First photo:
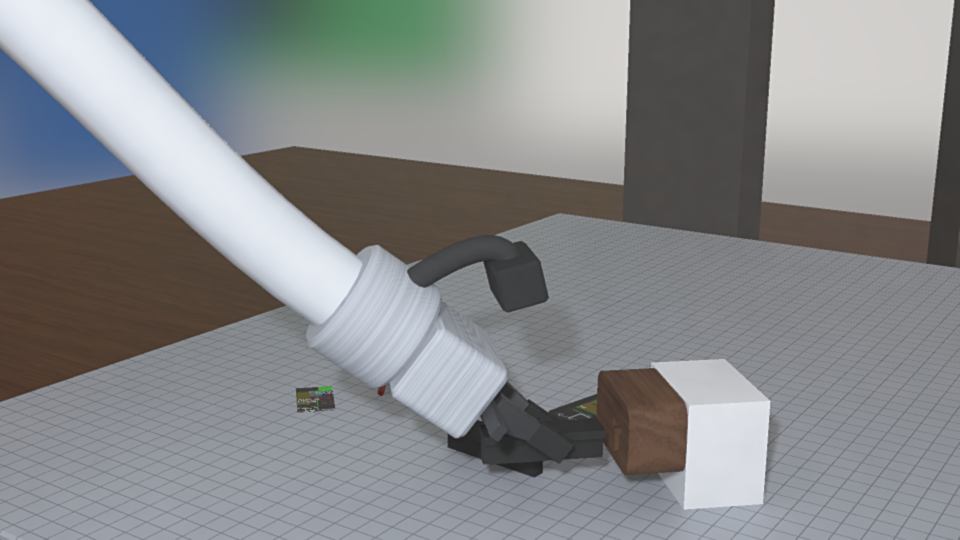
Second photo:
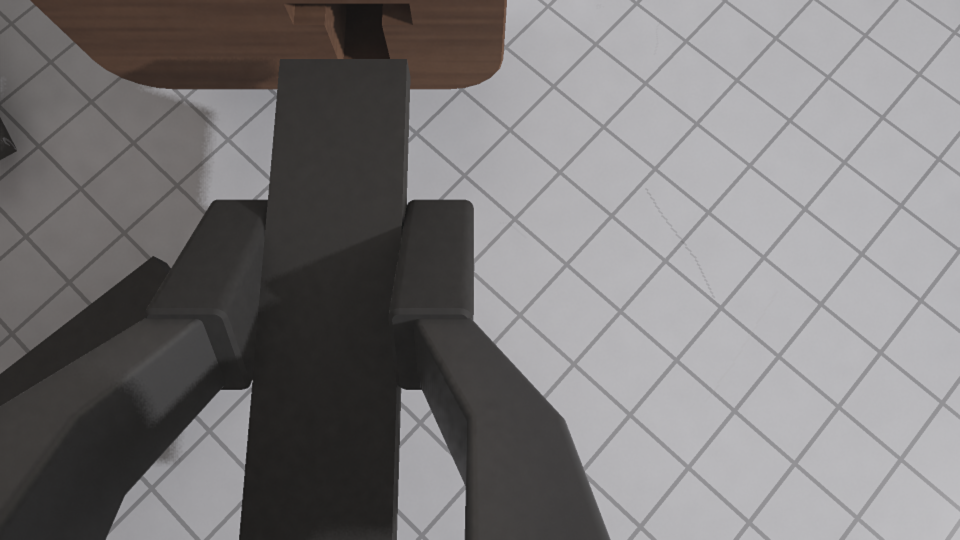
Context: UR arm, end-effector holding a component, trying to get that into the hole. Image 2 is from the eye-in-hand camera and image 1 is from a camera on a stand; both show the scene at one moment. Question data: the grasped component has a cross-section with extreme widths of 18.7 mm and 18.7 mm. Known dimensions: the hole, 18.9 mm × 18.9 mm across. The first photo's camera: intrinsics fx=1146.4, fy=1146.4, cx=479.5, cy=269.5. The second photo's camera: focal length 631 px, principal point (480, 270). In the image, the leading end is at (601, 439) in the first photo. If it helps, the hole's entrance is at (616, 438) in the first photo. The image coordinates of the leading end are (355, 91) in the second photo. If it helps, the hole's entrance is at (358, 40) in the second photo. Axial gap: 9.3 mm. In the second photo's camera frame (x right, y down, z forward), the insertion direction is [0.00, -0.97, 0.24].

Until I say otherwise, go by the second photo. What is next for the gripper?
It's lined up and straight, so push it straight in.
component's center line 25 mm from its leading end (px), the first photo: (559, 441)
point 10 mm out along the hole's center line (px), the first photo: (600, 439)
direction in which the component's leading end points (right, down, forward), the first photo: [0.99, -0.04, 0.15]
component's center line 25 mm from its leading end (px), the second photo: (347, 240)
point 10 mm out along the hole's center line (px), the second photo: (355, 95)
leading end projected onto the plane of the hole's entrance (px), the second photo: (358, 40)
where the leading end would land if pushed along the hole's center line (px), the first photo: (616, 438)
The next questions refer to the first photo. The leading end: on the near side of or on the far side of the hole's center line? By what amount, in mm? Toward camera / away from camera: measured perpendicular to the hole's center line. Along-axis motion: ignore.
0.1 mm to the near side
